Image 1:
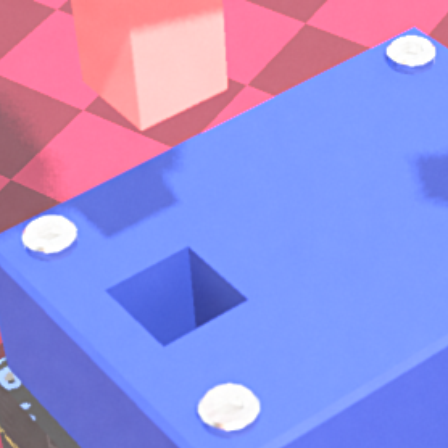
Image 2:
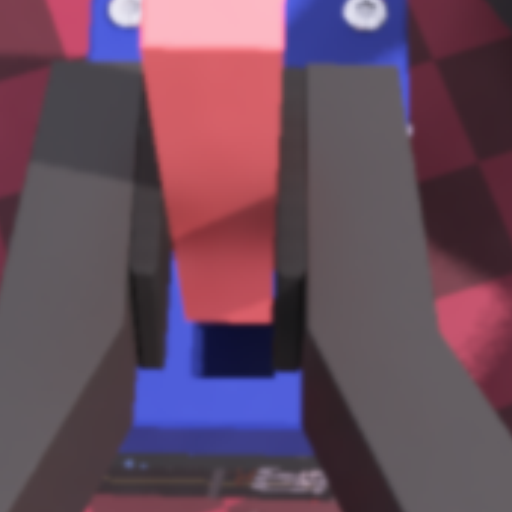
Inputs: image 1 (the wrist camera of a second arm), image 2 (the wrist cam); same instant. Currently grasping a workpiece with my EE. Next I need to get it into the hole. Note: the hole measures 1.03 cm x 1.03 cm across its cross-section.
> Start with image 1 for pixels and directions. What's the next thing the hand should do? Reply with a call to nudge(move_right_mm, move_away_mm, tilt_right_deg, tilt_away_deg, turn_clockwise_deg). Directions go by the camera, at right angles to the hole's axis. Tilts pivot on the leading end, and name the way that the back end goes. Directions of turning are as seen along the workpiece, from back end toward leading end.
nudge(0.0, -0.1, 0, 0, 0)
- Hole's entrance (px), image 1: x=176, y=295
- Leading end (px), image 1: x=154, y=86
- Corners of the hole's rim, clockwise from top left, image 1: x=104, y=290, x=188, y=246, x=248, y=299, x=163, y=347
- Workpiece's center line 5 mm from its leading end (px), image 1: x=149, y=37
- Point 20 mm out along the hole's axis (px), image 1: x=159, y=131
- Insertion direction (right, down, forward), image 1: [0.04, 0.66, 0.75]
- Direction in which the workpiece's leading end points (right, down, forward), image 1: [0.04, 0.65, 0.76]
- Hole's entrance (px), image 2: x=234, y=337
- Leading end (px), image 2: x=229, y=281
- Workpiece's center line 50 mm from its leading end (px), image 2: x=219, y=102
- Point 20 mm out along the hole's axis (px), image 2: x=230, y=293
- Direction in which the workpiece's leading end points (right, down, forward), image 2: [0.01, 0.33, 0.94]
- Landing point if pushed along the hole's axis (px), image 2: x=233, y=336
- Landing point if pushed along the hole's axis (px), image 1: x=176, y=294
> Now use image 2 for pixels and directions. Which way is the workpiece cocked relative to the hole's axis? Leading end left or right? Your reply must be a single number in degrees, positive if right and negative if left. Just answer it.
0
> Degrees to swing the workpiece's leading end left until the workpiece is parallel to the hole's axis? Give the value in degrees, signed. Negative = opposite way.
0
